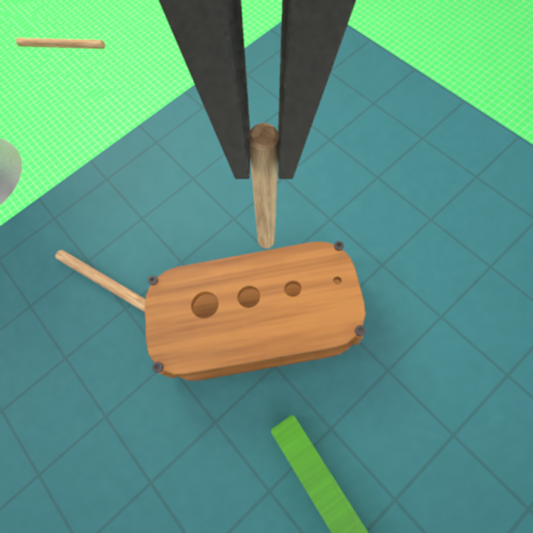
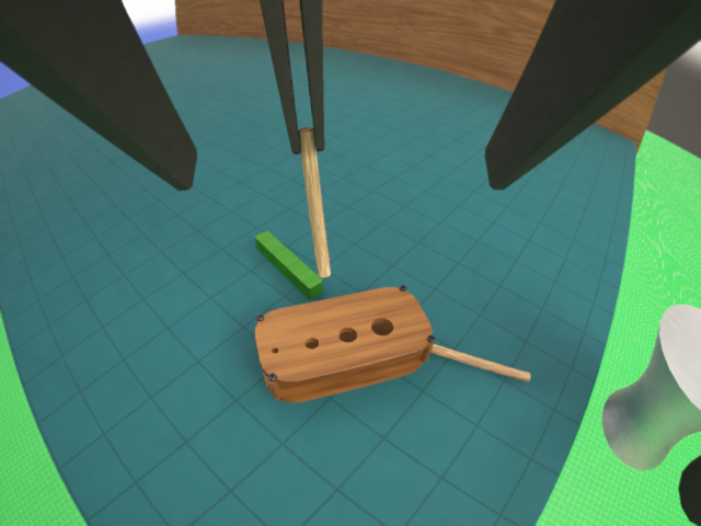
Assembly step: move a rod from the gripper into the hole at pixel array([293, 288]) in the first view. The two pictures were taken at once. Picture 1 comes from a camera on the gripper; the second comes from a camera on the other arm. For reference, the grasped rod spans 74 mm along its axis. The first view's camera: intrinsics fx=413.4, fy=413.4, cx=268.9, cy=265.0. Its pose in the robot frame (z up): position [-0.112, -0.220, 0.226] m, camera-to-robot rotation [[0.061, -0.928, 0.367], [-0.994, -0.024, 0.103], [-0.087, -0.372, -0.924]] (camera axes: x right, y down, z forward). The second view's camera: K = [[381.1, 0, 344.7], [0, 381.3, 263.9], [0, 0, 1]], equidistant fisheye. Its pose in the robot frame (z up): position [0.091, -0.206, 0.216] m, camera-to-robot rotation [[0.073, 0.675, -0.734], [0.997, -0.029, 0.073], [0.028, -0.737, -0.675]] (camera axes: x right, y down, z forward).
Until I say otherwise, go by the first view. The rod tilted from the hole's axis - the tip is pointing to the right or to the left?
Left
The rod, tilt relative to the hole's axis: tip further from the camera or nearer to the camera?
Further
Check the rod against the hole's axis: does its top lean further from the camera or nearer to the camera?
Nearer
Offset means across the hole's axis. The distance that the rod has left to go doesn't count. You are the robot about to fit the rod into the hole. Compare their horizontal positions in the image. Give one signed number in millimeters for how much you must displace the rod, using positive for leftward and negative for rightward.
-8.1 mm
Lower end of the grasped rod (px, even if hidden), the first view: (266, 240)
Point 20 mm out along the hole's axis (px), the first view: (291, 274)
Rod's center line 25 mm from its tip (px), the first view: (265, 217)
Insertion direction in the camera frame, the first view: [0.09, 0.37, 0.92]
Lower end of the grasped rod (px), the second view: (324, 274)
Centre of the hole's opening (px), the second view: (311, 342)
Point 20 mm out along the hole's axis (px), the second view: (310, 322)
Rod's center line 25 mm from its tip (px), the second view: (318, 231)
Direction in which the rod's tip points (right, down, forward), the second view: [0.08, 0.81, 0.58]
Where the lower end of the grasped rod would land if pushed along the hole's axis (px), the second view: (325, 342)
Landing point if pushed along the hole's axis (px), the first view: (276, 288)
